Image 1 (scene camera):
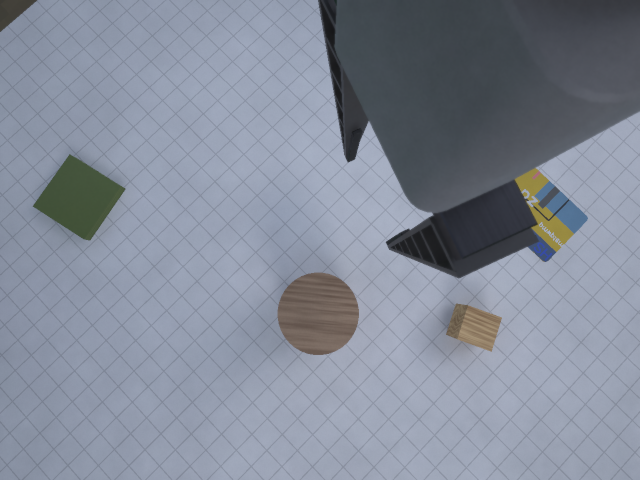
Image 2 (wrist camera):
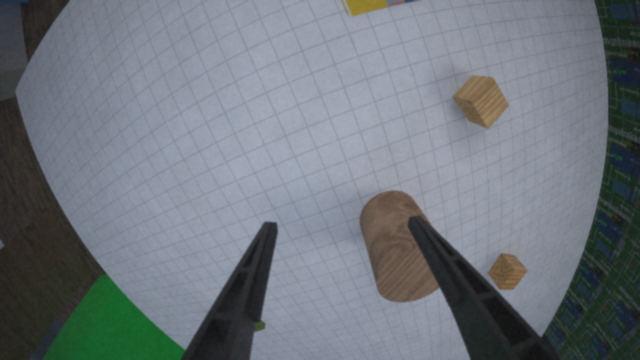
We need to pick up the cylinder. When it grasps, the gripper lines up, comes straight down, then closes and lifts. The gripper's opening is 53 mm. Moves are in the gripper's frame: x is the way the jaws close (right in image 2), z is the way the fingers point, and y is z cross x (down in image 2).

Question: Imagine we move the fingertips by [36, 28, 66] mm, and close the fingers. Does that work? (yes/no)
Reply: no
